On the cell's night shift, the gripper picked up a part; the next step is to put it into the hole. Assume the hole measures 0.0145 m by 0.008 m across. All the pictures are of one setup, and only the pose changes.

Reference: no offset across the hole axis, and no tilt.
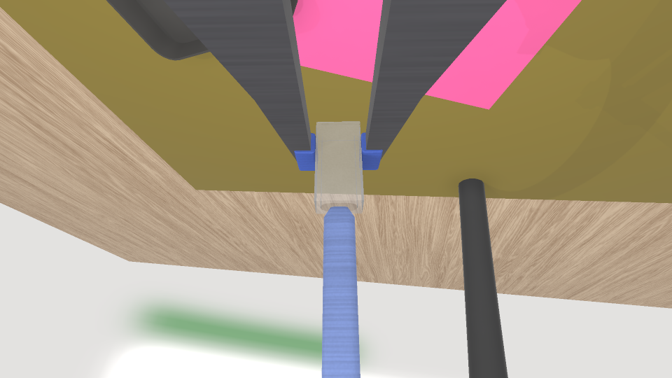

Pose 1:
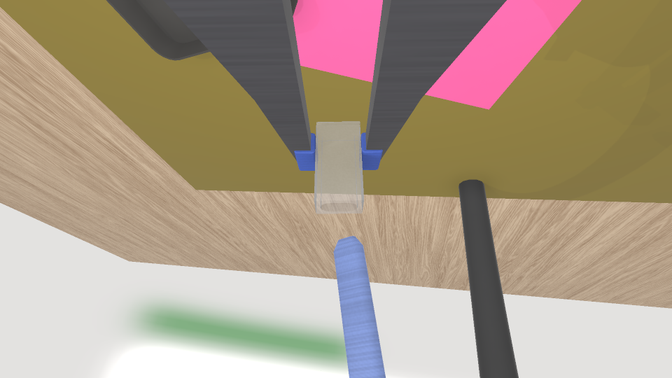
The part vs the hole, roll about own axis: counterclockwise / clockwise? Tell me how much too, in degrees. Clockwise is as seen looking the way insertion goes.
counterclockwise, 27.1 deg

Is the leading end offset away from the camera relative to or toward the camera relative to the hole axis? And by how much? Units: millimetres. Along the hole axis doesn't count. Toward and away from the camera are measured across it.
away, 2.8 mm

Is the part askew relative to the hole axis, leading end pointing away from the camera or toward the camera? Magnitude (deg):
away, 0.1 deg

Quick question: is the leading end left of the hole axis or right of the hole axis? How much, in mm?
right, 2.8 mm

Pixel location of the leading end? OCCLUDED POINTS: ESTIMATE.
[346, 238]

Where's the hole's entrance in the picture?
[339, 207]

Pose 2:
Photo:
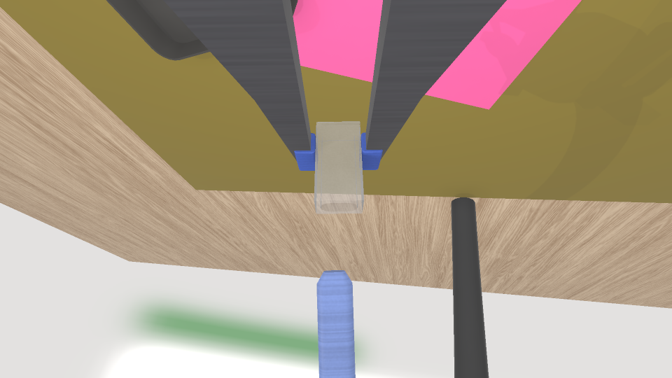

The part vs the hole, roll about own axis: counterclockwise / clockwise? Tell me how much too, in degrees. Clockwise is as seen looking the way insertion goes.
clockwise, 1.3 deg

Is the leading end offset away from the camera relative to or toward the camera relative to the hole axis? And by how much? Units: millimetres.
toward, 7.7 mm

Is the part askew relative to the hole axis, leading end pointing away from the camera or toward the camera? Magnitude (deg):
toward, 26.4 deg

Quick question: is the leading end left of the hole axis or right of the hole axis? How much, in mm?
left, 1.9 mm

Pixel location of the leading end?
[334, 271]

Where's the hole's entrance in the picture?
[339, 207]

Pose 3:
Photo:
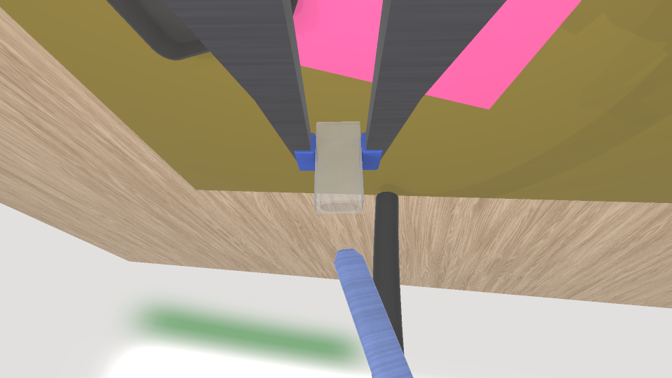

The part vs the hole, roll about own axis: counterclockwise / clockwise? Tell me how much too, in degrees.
clockwise, 23.7 deg

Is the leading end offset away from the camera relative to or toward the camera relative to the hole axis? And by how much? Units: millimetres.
away, 1.1 mm

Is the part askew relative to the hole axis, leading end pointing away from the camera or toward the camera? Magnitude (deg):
away, 10.9 deg

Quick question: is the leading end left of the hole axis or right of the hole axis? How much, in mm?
right, 2.2 mm

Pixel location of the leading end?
[345, 251]

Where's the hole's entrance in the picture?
[339, 207]

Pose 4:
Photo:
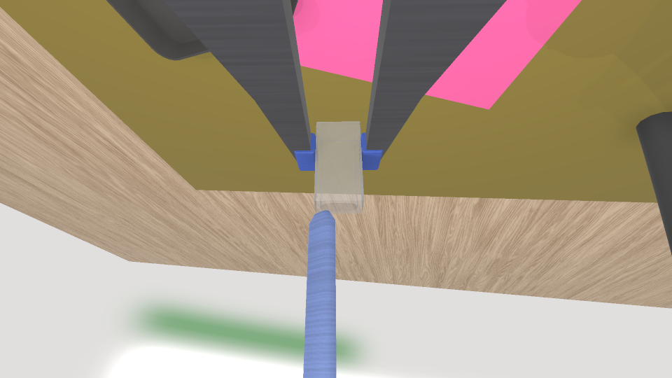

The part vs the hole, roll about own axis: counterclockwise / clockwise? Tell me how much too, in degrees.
counterclockwise, 40.8 deg

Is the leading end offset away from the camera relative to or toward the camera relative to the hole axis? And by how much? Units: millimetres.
away, 0.4 mm

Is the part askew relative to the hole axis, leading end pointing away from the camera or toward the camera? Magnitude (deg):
away, 1.9 deg

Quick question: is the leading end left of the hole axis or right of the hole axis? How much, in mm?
left, 6.7 mm

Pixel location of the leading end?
[322, 213]

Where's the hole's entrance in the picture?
[339, 207]

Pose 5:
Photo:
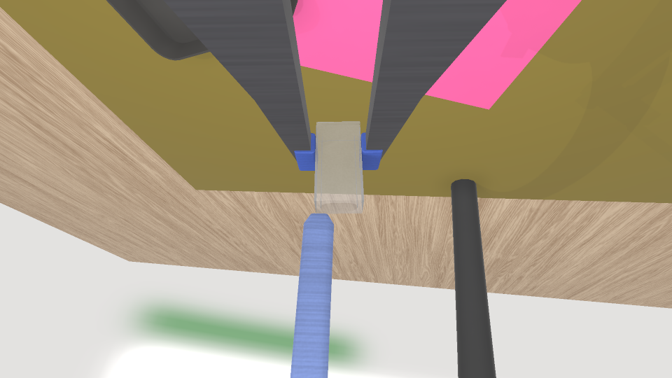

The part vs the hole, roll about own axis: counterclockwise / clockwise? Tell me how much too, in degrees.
0.0 deg

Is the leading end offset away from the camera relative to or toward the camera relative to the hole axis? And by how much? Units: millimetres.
away, 3.7 mm

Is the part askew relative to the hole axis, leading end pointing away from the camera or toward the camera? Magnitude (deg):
toward, 0.2 deg

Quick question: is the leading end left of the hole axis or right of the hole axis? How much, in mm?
left, 7.8 mm

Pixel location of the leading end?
[319, 215]

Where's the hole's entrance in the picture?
[339, 207]

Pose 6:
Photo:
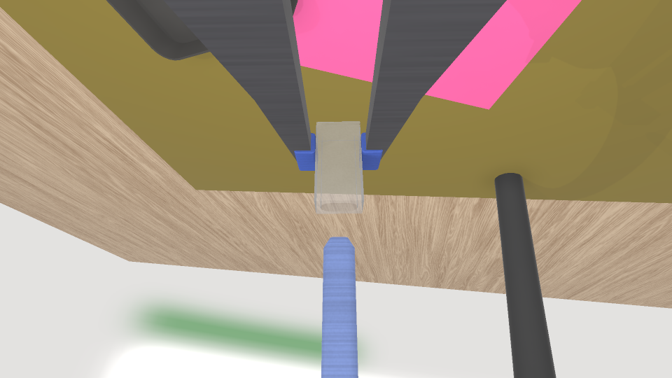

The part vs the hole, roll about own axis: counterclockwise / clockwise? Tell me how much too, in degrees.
clockwise, 0.5 deg

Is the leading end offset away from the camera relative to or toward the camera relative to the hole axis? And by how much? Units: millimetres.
away, 4.6 mm

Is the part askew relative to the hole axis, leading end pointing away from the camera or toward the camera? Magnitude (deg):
toward, 0.8 deg

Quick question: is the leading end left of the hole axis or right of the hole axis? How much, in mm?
left, 0.2 mm

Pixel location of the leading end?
[339, 238]

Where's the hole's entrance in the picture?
[339, 207]

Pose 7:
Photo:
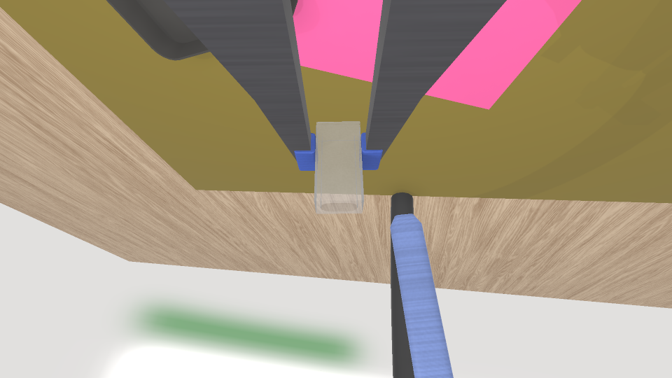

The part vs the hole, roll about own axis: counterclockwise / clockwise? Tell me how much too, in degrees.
counterclockwise, 1.2 deg

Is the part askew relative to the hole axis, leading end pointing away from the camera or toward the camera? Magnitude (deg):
toward, 4.9 deg

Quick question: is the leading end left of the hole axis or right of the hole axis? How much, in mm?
right, 24.7 mm

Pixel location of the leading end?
[404, 215]

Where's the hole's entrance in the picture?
[339, 207]
